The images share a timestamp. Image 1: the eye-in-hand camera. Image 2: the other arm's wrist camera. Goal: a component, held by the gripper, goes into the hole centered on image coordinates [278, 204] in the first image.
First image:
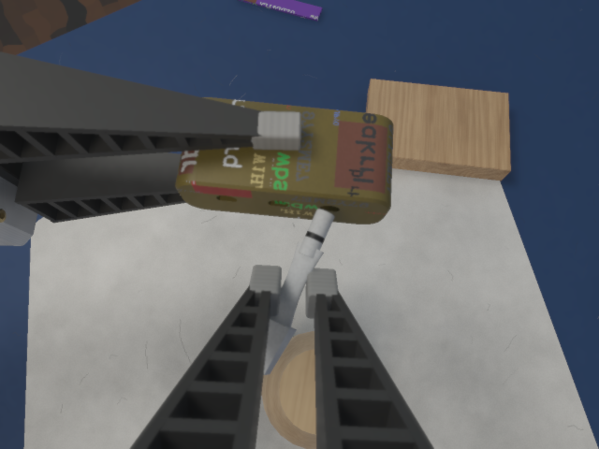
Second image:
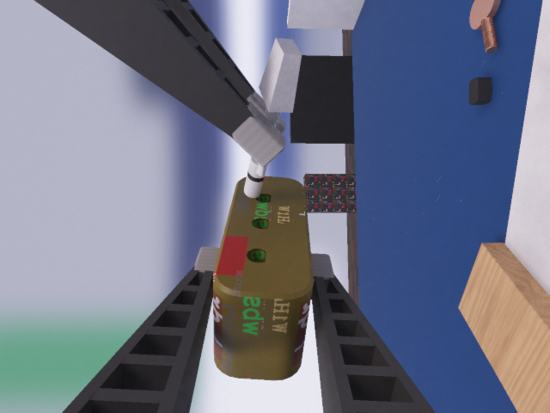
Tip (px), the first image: [326, 212]
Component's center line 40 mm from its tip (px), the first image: [272, 333]
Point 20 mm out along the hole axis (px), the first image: [271, 265]
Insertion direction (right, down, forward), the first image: [0.09, -0.95, 0.28]
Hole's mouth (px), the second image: [262, 223]
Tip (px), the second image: [252, 191]
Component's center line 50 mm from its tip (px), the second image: [287, 50]
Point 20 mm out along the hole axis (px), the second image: [265, 161]
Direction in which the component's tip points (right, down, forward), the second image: [-0.22, 0.65, 0.73]
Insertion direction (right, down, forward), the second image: [-0.07, 0.87, 0.48]
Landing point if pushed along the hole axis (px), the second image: [252, 198]
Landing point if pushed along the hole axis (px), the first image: [326, 204]
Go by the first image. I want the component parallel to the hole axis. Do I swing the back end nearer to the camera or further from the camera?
Nearer
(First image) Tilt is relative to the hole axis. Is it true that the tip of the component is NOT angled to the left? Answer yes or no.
yes
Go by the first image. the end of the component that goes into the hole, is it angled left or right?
right
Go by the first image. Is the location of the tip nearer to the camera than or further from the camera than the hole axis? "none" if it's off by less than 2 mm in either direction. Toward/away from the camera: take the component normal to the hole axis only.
Nearer
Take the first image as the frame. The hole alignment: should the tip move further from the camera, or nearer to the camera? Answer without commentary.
Further
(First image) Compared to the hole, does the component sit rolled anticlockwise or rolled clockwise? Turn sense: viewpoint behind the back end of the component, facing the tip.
Anticlockwise
